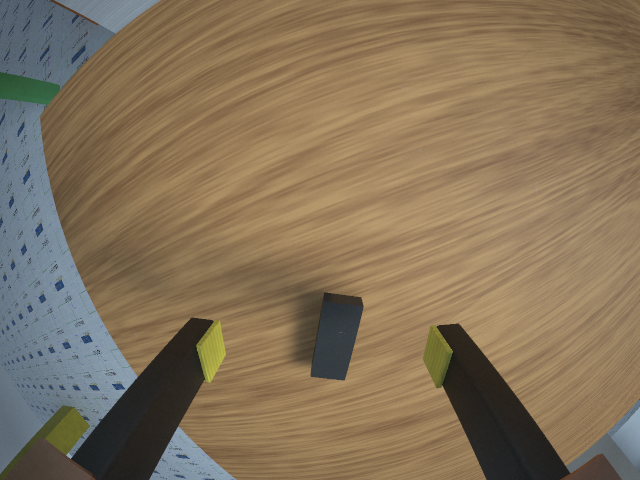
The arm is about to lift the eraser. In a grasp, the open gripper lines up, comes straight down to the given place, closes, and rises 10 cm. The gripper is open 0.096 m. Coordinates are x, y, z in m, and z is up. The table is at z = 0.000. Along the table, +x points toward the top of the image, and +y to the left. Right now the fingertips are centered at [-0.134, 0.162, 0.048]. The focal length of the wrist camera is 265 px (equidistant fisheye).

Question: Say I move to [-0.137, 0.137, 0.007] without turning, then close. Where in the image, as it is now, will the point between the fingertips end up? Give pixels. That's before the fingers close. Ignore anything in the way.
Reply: [367, 309]

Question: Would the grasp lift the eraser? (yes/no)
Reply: yes
